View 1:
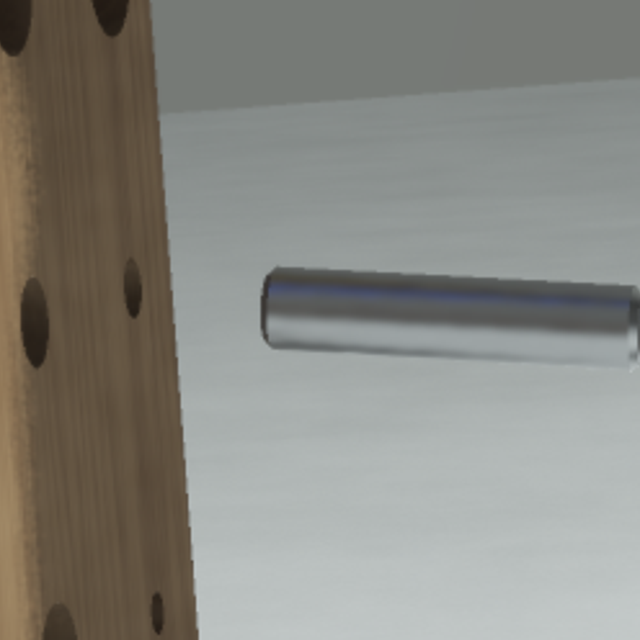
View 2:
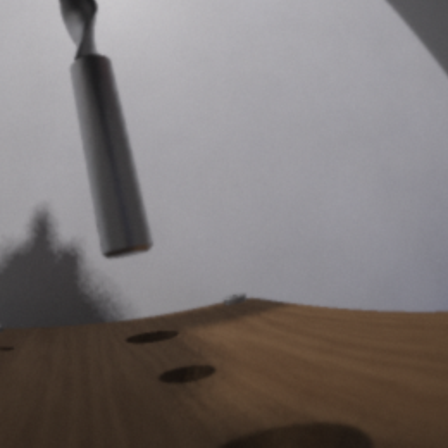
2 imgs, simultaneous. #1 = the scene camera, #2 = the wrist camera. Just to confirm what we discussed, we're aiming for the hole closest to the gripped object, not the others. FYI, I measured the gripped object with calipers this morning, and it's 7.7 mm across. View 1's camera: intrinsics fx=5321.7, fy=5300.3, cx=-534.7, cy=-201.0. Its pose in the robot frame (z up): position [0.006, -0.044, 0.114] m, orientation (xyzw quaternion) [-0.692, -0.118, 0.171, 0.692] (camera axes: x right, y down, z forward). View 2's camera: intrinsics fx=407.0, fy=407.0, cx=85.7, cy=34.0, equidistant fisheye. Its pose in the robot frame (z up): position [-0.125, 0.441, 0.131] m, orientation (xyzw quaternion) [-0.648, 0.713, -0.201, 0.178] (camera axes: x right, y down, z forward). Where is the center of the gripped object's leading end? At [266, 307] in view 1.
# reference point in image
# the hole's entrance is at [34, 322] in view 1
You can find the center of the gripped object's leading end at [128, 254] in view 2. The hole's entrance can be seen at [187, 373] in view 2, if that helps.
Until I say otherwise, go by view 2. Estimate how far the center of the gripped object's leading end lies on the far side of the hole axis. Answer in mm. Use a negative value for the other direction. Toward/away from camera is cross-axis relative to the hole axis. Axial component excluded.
-1.0
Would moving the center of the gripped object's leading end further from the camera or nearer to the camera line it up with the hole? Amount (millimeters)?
1.0 mm further
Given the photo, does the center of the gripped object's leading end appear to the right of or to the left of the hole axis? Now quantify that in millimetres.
6.3 mm left
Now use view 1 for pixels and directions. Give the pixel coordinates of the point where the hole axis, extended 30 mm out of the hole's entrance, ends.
[352, 311]
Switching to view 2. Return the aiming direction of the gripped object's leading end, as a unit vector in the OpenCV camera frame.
[0.16, 0.79, -0.59]
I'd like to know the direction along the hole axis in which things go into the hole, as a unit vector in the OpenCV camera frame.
[0.10, 0.85, -0.51]
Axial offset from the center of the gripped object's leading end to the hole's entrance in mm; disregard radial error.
20.4 mm
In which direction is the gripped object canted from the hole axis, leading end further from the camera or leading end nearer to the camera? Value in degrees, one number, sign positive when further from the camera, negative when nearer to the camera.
-5.0
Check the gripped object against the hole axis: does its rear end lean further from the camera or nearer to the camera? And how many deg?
5.0° further
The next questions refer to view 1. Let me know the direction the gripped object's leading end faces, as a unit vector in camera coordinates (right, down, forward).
[-0.94, -0.02, 0.34]
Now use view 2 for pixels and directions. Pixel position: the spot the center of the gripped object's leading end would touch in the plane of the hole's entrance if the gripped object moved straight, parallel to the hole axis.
[143, 381]
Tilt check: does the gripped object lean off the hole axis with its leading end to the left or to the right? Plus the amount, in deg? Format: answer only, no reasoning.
4.5° right
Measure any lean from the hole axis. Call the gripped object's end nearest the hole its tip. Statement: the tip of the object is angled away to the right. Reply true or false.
true
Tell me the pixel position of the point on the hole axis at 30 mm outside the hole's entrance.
[162, 187]
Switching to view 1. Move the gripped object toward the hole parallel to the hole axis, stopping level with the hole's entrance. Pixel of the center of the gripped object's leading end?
[55, 315]
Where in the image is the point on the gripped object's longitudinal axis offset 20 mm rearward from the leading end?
[484, 319]
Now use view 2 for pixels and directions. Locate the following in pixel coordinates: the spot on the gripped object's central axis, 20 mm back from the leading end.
[104, 134]
